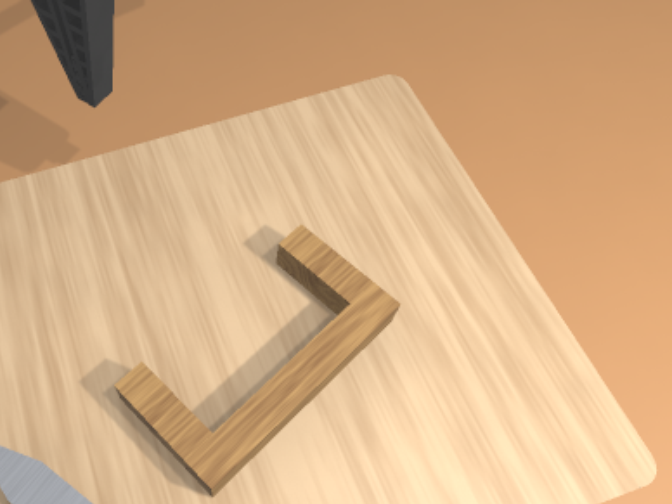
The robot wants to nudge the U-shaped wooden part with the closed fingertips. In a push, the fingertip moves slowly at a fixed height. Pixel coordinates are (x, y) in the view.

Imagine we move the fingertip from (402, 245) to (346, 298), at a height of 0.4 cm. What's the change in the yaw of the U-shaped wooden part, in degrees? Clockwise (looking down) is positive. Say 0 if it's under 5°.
0
